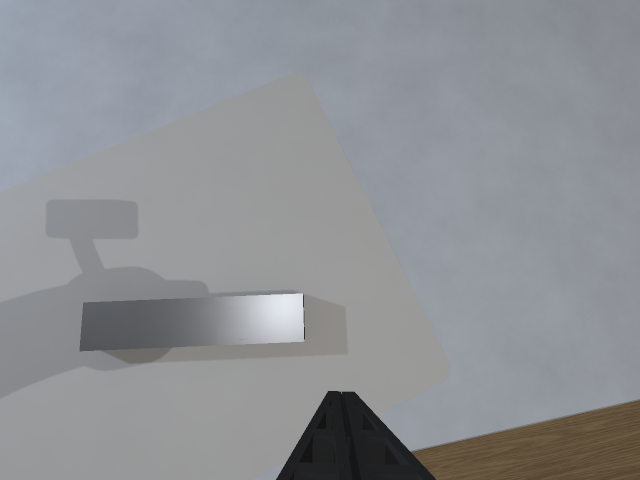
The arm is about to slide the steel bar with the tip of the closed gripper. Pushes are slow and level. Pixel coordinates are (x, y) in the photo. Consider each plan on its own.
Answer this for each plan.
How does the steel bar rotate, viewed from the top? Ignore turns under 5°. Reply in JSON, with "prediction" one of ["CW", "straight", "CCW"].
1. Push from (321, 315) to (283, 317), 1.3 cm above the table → {"prediction": "straight"}
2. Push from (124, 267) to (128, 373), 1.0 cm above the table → {"prediction": "CCW"}
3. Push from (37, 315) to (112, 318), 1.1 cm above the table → {"prediction": "straight"}
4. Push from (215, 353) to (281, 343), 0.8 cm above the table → {"prediction": "straight"}
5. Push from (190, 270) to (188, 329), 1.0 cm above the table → {"prediction": "CCW"}
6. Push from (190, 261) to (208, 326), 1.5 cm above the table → {"prediction": "CW"}
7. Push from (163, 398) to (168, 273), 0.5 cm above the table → {"prediction": "CW"}
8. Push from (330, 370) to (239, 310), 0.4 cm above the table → {"prediction": "CCW"}
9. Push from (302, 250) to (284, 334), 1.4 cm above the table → {"prediction": "CW"}
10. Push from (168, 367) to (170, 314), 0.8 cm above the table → {"prediction": "CW"}
